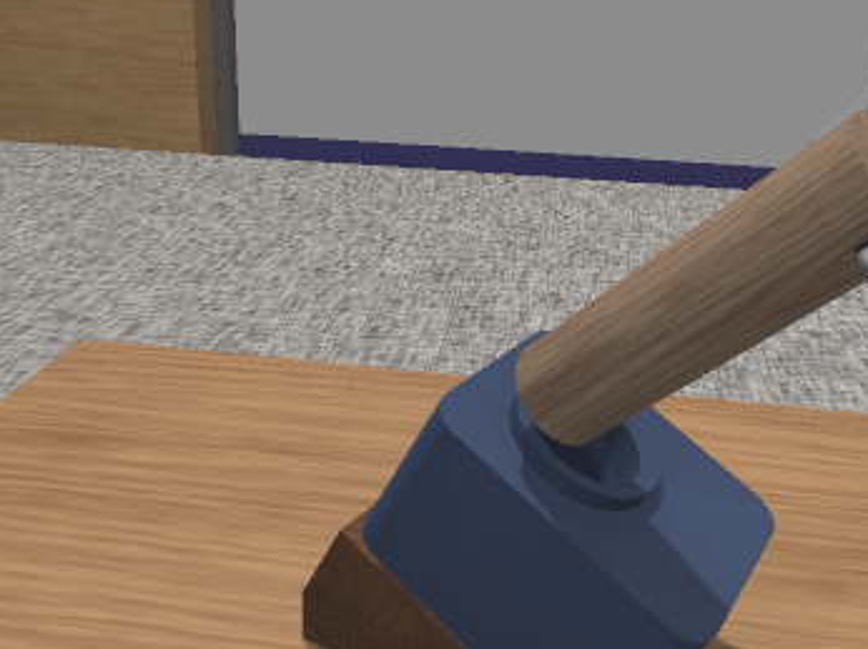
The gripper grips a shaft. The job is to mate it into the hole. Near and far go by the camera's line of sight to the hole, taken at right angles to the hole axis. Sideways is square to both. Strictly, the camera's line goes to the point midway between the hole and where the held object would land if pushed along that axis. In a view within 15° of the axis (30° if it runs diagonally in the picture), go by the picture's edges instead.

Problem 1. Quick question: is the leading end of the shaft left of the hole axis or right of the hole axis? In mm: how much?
Left, 13 mm

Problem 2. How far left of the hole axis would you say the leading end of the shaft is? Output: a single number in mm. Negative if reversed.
13

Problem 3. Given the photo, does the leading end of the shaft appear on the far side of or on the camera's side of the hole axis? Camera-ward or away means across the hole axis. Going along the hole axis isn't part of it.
Camera's side

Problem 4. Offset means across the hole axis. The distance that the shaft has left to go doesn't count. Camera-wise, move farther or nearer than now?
Farther

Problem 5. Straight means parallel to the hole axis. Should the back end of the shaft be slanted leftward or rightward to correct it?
It should be slanted leftward.

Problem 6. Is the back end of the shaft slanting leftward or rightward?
It slants rightward.

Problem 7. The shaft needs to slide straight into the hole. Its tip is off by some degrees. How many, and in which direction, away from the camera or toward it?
8 degrees, away from the camera.

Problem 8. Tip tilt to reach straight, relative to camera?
8° toward the camera.
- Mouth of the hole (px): (591, 431)
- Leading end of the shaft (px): (559, 393)
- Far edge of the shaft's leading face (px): (582, 366)
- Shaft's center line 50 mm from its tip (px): (695, 305)
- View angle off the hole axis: 55°
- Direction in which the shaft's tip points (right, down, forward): [-0.59, 0.49, 0.64]
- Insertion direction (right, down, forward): [-0.44, 0.74, 0.51]

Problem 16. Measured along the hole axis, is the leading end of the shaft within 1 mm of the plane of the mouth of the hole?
No
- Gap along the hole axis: 12 mm
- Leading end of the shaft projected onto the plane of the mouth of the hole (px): (538, 422)
